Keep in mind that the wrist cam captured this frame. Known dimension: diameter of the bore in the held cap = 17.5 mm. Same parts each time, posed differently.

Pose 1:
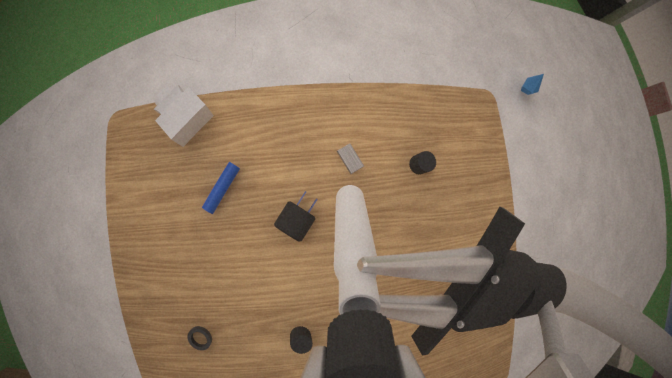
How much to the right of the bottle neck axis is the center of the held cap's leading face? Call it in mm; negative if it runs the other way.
-0.7

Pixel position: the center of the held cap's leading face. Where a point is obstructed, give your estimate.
[359, 331]

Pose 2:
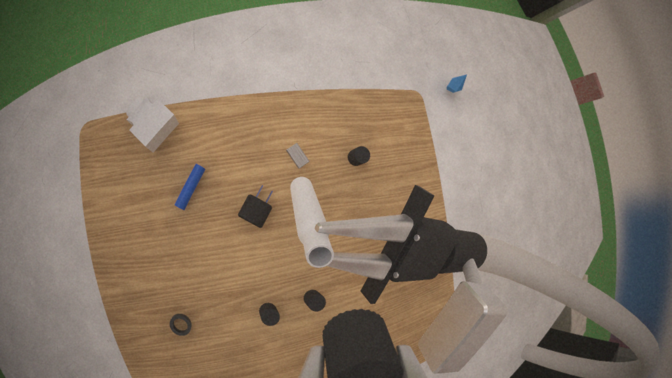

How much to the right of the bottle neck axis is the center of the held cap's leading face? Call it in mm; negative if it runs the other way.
4.1

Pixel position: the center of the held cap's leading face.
[354, 332]

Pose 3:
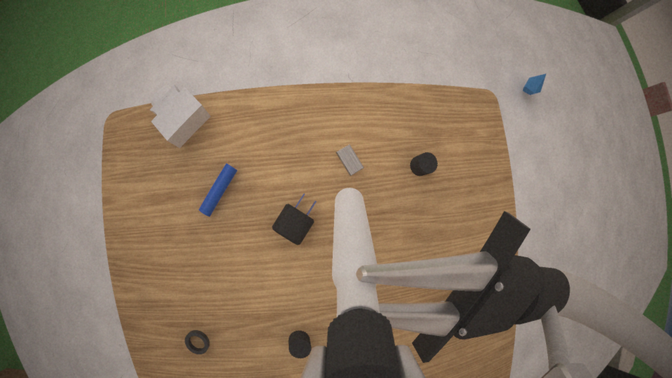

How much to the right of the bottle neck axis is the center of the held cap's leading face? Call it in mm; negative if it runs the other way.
0.0

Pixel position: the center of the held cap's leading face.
[359, 331]

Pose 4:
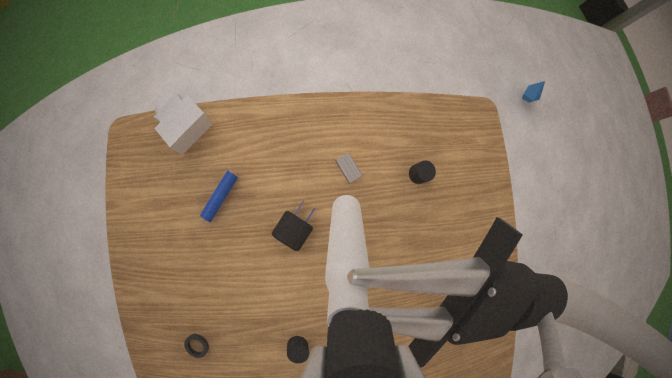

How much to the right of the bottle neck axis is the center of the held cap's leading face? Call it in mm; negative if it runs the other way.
3.8

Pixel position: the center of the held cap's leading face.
[359, 331]

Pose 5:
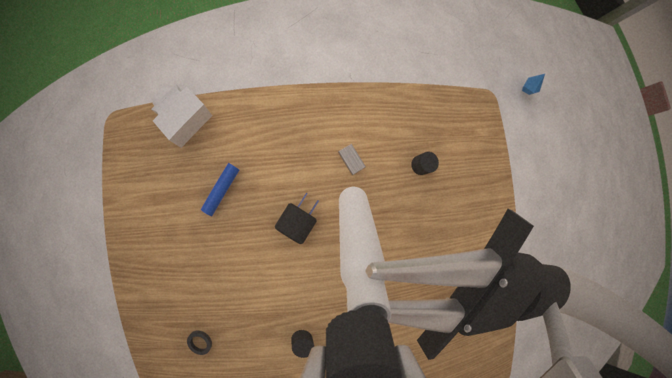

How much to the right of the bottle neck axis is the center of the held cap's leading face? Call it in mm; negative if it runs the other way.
-4.7

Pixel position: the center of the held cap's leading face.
[357, 331]
